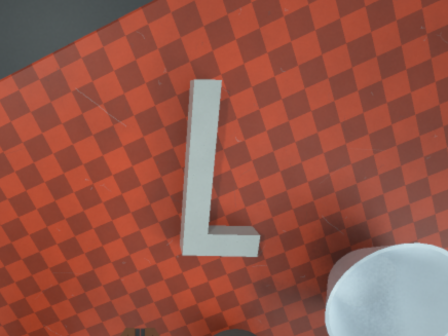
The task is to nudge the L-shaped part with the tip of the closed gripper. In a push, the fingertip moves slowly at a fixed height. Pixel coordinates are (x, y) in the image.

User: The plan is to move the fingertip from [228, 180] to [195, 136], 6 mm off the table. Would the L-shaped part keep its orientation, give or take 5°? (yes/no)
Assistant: no
